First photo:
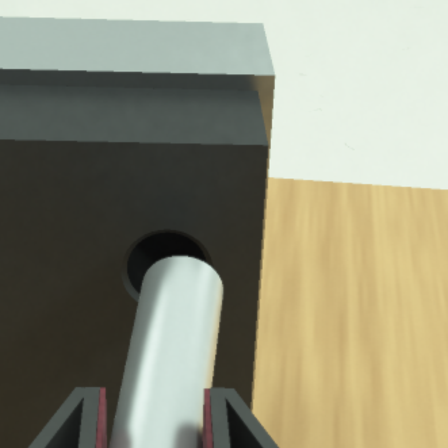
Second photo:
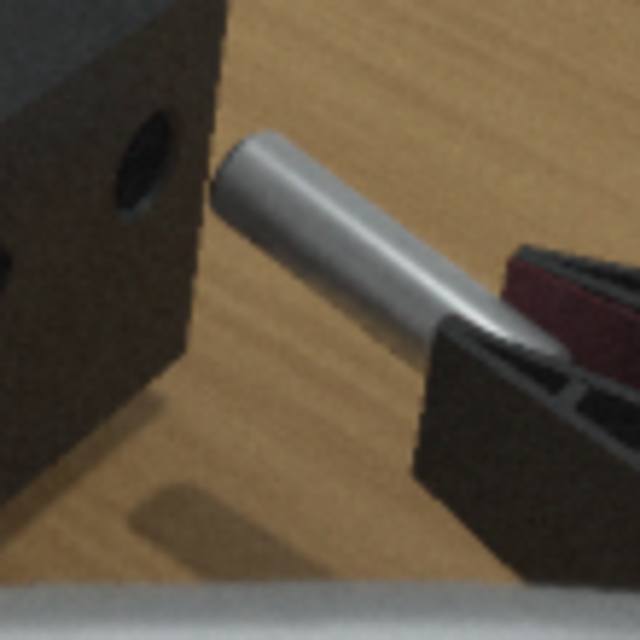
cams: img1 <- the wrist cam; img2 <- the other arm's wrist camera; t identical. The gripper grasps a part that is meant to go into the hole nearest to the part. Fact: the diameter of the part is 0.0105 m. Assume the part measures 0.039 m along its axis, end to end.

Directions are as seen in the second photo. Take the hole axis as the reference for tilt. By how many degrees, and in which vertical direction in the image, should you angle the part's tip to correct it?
11° down
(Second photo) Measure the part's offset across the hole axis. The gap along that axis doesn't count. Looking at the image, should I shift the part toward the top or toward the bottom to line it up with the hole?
Shift it toward the bottom of the image.
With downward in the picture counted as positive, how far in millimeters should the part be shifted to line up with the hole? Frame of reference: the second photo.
+4 mm
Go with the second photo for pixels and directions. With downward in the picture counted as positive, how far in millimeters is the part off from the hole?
-4 mm
